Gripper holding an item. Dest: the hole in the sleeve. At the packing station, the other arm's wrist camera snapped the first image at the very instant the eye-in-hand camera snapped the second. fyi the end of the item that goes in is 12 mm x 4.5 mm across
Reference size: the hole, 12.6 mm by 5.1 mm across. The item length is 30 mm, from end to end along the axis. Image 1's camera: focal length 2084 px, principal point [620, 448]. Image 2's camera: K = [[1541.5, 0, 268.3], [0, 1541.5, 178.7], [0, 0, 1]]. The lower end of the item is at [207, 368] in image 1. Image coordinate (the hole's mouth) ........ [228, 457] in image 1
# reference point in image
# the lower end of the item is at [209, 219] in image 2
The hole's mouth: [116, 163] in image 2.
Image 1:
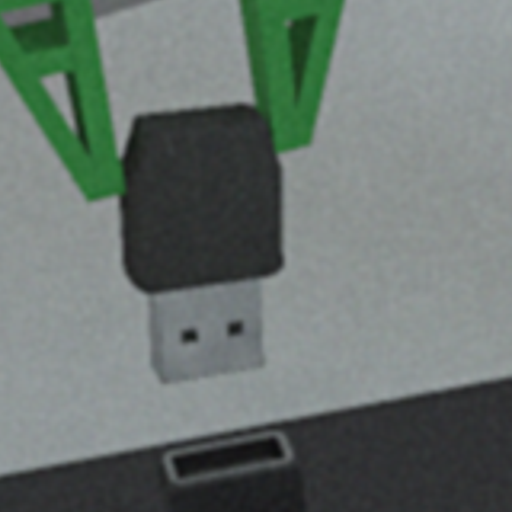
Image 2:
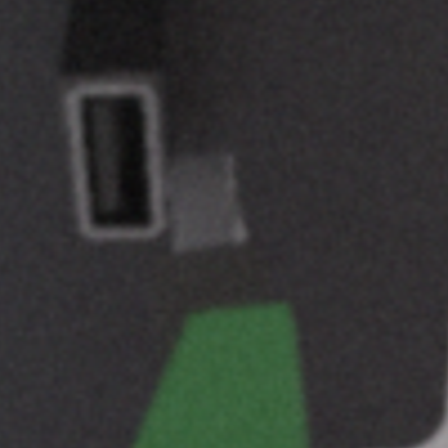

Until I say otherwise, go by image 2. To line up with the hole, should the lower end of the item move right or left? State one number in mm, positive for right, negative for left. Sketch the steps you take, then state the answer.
Tip at [209, 219], hole at [116, 163]
Gap along the axis ≈ 7.8 mm
Pushed straight in, it lands at [208, 159]
Its miss has a component of 91.8 px right
Scale that way ≈ 13.15 px/mm
Offset = 91.8 / 13.15 = 7.0 mm
Answer: -7.0
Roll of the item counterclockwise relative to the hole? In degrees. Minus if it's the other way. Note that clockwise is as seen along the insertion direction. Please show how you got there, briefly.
Across its tip, its midline runs from [178, 224] to [240, 214]
Matched to the hole, that would run from [178, 221] to [240, 216]
So it's rolled about 7° counterclockwise
Answer: +7
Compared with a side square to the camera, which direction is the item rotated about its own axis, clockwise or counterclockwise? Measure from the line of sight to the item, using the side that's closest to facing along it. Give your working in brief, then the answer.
Across its tip, its midline runs from [178, 224] to [240, 214]
Square to the camera, that would run from [178, 222] to [240, 215]
So it's rolled about 3° counterclockwise
Answer: counterclockwise
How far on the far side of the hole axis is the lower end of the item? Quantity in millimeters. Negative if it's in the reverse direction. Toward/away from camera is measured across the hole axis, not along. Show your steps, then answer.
Image 2: tip at [209, 219], hole at [116, 163]
Image 1: tip at [207, 368], hole at [228, 457]
Let g be the gap along the axis, d the offset away from image 2's camera, and s the offset to the right in image 2
s ≈ 7.0 mm
In image 2 it looks 3.4 mm out along the axis: 0.55 g + 0.83 d - 0.04 s = 3.4
In image 1 it looks 10.4 mm out along the axis: 0.82 g + 0.03 d + 0.58 s = 10.4
Solving: g = 7.8 mm, d = -0.7 mm
Answer: -0.7
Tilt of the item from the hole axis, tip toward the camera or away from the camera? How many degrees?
toward, 5°
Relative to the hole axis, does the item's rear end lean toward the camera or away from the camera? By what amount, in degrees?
away, 5°
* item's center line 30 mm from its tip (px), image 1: [198, 121]
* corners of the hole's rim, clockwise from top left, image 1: [169, 455], [277, 434], [287, 458], [177, 480]
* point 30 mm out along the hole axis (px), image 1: [200, 227]
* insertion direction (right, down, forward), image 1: [-0.01, 0.81, 0.58]
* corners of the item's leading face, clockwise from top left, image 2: [164, 159], [228, 149], [250, 274], [191, 284]
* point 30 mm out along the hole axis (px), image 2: [93, 439]
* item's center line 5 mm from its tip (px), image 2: [214, 265]
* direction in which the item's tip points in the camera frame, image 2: [-0.10, -0.63, 0.77]
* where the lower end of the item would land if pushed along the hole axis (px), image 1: [214, 424]
